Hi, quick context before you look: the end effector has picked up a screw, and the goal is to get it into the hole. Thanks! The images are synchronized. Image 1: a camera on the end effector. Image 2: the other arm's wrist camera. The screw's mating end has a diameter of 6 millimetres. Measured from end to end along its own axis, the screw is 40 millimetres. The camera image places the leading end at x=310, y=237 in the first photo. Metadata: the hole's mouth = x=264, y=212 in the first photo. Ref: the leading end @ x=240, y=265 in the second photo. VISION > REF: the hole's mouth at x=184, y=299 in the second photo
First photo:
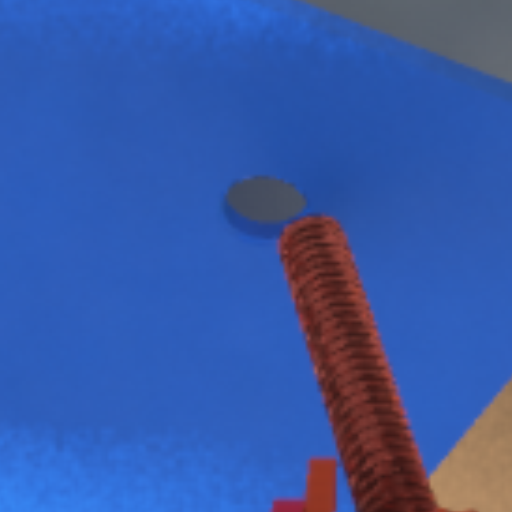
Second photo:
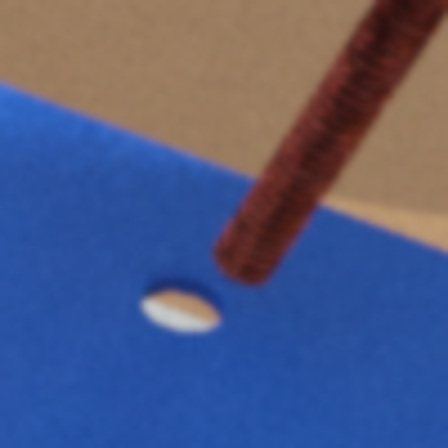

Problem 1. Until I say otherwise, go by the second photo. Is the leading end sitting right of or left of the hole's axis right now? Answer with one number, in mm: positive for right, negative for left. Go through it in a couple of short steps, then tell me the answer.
Leading end at x=240, y=265, hole at x=184, y=299
Gap along the axis ≈ 3.8 mm
Pushed straight in, it lands at x=231, y=298
Its miss has a component of 45.1 px right
Scale that way ≈ 11.14 px/mm
Offset = 45.1 / 11.14 = 4.0 mm
=> +4.0
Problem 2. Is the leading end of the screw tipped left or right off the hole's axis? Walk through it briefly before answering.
Leading end at x=240, y=265
20 mm back along its center line: x=353, y=94
If it were straight, that would be at x=290, y=79
The difference has a component of 65.0 px right
At about 12.1 px/mm, that's 65.0 / 12.1 = 5.4 mm
Its rear end leans asin(5.4 / 20) = 16° that way, so its leading end points left
=> left
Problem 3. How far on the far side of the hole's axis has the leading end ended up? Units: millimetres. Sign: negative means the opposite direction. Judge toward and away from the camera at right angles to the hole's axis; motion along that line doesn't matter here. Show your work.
The second photo: leading end at x=240, y=265, hole at x=184, y=299
The first photo: leading end at x=310, y=237, hole at x=264, y=212
Let g be the gap along the axis, d the offset away from the second photo's camera, and s the offset to the right in the second photo
s ≈ 4.0 mm
In the second photo it looks 4.0 mm out along the axis: 0.78 g + 0.62 d - 0.01 s = 4.0
In the first photo it looks 1.7 mm out along the axis: 0.69 g - 0.72 d + 0.05 s = 1.7
Solving: g = 3.9 mm, d = 1.6 mm
=> +1.6
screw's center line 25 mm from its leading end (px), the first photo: x=383, y=466
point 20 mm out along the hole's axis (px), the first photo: x=244, y=386
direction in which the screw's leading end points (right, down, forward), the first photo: [-0.22, -0.67, 0.71]
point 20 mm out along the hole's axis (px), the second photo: x=230, y=117
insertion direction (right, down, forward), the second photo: [-0.05, 0.68, 0.73]
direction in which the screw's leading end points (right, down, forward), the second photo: [-0.32, 0.62, 0.72]
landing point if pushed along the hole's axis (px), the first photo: x=312, y=207
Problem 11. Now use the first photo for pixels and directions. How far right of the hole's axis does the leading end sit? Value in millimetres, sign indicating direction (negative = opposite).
+4.2
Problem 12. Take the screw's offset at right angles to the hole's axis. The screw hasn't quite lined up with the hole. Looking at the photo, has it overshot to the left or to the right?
It has overshot to the right.
